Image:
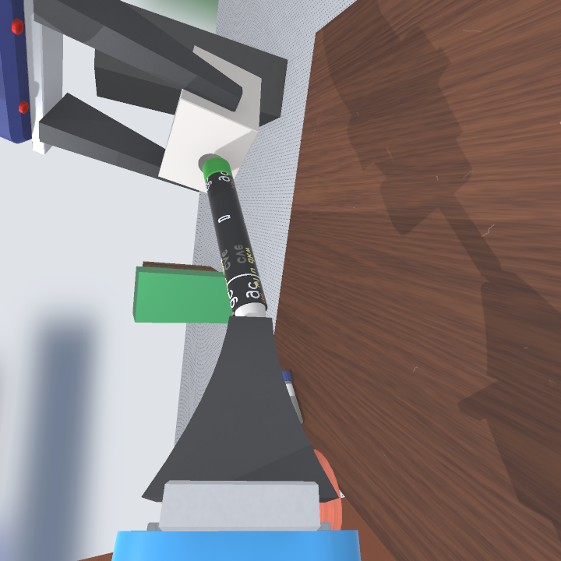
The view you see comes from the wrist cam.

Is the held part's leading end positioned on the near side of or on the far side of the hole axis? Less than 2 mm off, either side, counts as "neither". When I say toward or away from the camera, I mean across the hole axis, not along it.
neither

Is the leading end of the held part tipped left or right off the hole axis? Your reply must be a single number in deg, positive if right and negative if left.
-14

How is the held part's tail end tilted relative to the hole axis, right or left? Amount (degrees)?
14° right

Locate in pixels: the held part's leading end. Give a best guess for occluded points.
x=216, y=167

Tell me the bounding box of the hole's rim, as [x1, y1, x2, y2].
[198, 153, 226, 176]

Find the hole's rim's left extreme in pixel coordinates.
x=198, y=162

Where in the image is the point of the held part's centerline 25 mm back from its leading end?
x=225, y=205

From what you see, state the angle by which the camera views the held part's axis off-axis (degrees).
40

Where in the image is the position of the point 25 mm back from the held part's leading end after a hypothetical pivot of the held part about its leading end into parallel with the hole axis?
x=210, y=206

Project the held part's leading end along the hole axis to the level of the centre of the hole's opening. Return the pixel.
x=216, y=165
